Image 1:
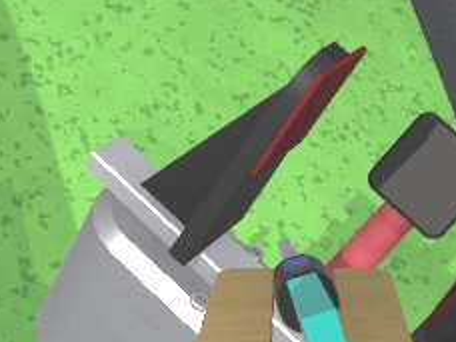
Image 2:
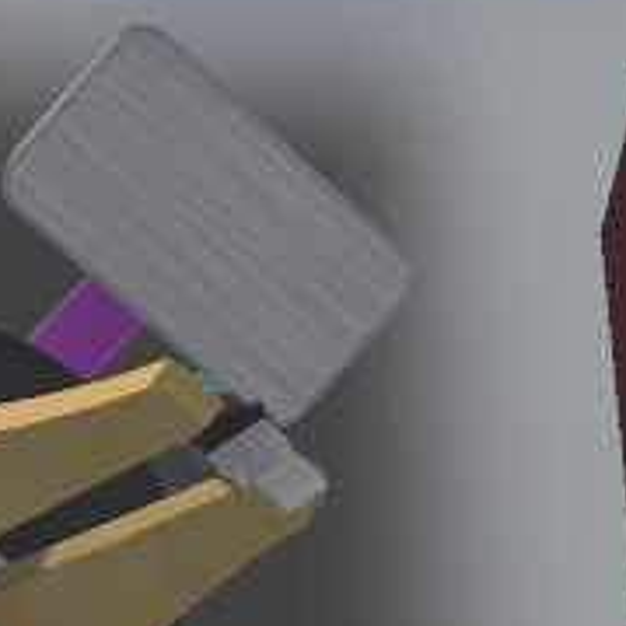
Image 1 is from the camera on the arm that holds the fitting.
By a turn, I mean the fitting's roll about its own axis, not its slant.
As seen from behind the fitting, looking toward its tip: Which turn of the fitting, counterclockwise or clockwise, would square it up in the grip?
Clockwise
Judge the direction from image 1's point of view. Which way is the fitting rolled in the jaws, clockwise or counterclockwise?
Counterclockwise
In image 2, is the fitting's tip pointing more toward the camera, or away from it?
Toward
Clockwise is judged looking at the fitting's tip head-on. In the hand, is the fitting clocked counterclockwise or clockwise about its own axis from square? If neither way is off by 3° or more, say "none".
Clockwise
